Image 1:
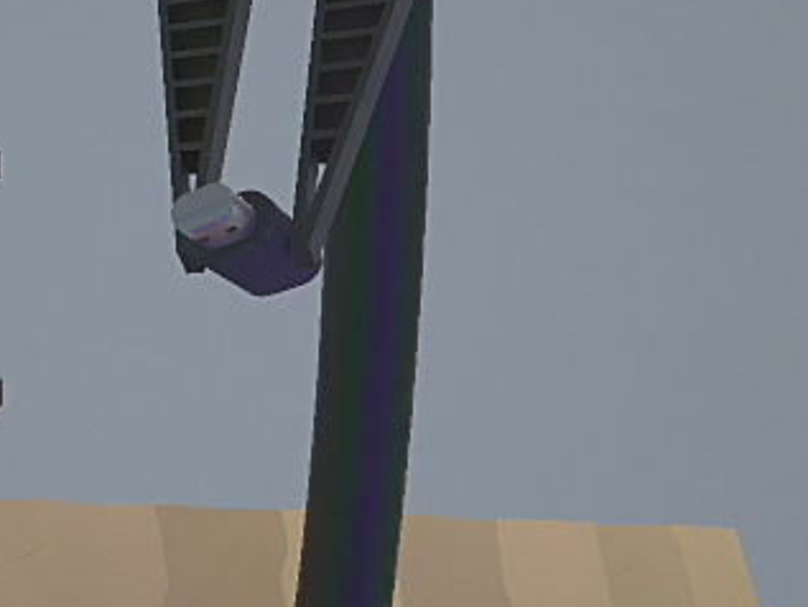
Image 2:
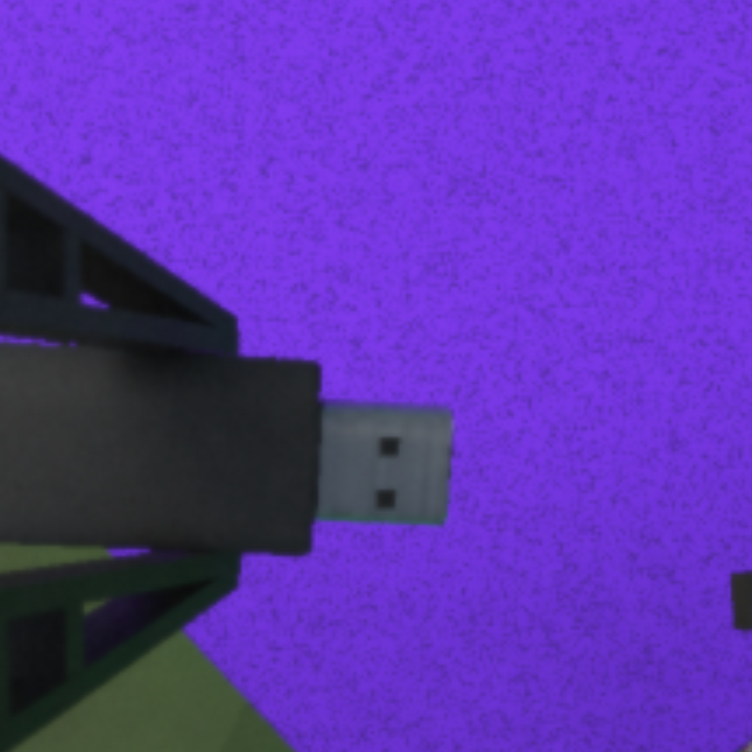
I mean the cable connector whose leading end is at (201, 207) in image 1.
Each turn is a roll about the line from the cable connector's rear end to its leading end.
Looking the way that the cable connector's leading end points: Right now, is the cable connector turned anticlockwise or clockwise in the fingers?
clockwise
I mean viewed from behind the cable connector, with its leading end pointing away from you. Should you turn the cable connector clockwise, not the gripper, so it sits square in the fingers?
no
